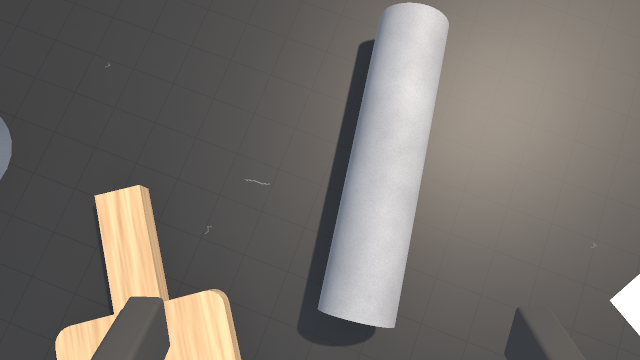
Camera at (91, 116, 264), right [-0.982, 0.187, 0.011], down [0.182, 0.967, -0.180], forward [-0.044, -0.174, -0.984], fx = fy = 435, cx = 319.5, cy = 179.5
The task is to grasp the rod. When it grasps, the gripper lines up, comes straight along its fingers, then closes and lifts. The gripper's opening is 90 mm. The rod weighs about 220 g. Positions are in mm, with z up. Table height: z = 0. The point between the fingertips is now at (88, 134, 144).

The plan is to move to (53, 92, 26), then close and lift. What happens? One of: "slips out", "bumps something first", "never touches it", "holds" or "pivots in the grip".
holds
